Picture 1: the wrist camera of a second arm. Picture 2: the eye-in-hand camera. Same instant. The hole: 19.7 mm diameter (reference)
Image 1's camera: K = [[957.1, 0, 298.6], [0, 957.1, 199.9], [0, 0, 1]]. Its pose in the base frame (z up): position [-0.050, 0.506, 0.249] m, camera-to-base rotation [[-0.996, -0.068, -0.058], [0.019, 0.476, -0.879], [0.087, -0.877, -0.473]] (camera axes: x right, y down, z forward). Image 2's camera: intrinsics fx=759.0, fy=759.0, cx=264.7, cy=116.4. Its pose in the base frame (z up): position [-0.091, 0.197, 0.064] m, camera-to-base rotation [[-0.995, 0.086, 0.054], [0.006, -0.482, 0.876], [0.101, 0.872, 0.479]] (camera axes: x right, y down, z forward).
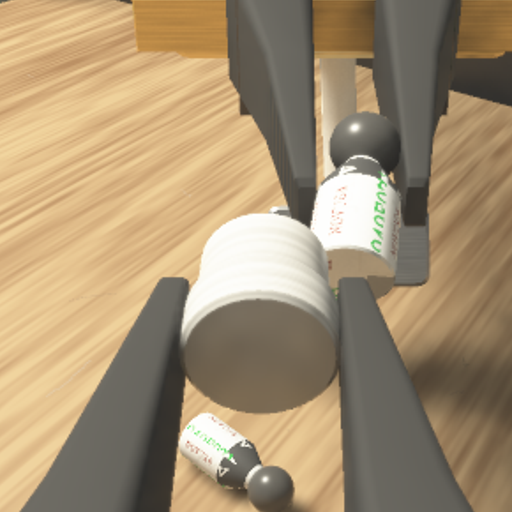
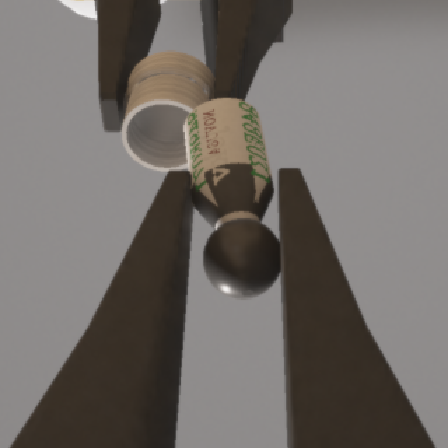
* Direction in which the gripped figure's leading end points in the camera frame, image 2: [-0.15, -0.72, 0.68]
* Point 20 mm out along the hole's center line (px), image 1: (268, 205)
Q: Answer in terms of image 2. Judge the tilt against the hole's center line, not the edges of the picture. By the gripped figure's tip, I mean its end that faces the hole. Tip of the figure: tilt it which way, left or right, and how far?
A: 10° to the right
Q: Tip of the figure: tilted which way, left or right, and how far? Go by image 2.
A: 10° to the left
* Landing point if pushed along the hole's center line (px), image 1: (352, 321)
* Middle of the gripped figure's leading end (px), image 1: (349, 277)
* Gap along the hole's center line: 13.5 mm
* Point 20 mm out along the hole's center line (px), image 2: (156, 184)
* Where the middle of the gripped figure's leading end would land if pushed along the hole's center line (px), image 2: (224, 94)
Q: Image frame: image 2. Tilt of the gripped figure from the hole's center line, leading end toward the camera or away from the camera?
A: Toward
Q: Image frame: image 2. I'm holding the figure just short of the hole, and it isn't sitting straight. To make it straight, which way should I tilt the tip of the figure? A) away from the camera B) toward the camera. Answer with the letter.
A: A
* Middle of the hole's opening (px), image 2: (165, 136)
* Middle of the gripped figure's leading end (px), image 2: (222, 123)
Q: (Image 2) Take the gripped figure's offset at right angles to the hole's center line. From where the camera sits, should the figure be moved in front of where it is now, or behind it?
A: behind
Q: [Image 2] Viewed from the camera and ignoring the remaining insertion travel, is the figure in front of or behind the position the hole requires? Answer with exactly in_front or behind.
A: in_front
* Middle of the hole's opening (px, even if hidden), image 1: (264, 266)
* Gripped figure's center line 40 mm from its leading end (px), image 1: (366, 138)
